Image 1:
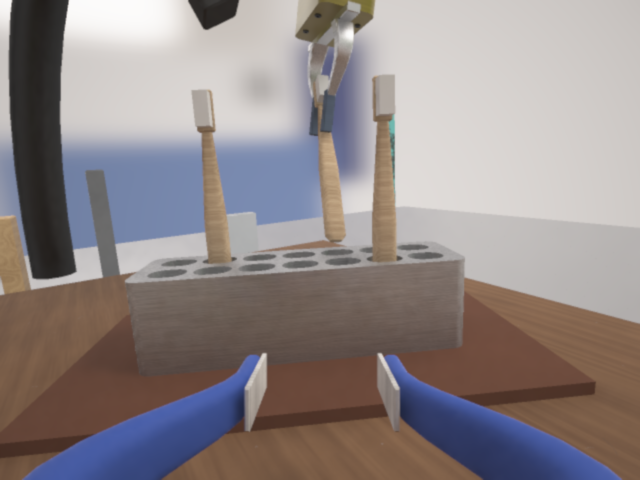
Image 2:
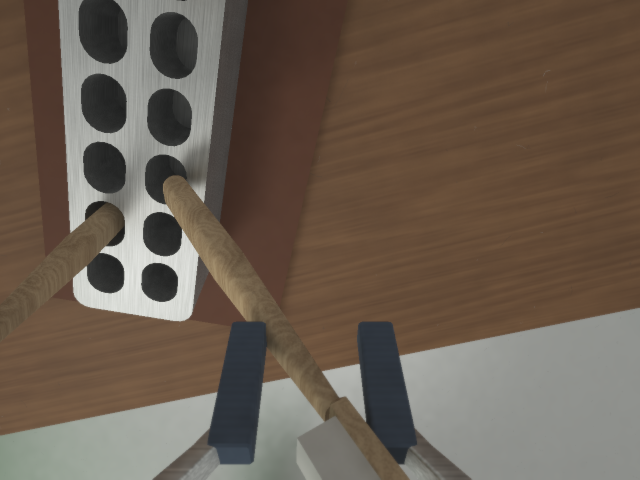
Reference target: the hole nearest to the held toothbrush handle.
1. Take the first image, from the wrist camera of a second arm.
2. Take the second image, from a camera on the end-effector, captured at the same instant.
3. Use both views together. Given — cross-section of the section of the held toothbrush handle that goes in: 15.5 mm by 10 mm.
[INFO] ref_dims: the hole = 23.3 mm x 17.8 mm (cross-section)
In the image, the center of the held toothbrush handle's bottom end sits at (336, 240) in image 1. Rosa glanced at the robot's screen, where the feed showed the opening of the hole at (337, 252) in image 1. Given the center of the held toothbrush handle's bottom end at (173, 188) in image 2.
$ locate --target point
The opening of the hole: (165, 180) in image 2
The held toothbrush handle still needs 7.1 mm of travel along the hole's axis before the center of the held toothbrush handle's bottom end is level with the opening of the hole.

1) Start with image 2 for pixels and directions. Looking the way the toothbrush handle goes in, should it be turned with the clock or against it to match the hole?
With it

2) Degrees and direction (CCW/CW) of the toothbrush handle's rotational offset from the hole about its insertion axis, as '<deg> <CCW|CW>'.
12 CCW

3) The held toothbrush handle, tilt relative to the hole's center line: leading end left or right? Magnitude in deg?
31 deg left

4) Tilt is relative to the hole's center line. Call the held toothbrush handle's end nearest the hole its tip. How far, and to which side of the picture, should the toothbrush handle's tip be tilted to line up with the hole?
31° to the right

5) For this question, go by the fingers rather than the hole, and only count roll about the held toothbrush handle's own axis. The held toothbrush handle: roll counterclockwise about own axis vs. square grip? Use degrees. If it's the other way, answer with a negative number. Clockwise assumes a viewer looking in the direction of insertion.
-2

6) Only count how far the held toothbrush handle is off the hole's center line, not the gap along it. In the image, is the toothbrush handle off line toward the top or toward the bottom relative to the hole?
Toward the bottom

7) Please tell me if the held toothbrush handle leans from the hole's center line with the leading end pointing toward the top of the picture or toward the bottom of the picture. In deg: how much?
7 deg up

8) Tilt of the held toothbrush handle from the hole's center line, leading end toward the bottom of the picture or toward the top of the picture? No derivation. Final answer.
up
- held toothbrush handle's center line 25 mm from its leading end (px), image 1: (332, 209)
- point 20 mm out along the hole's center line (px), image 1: (336, 224)
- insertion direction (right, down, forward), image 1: [0.05, 0.98, 0.19]
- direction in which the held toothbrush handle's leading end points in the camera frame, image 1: [0.08, 0.93, -0.36]
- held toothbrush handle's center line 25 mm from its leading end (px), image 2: (192, 215)
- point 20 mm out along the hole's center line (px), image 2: (149, 197)
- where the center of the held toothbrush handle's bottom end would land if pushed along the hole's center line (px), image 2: (178, 183)
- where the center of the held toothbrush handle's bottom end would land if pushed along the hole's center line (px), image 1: (336, 250)

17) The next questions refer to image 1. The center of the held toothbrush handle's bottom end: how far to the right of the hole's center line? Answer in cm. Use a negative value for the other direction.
-0.06

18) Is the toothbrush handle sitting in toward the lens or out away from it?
out
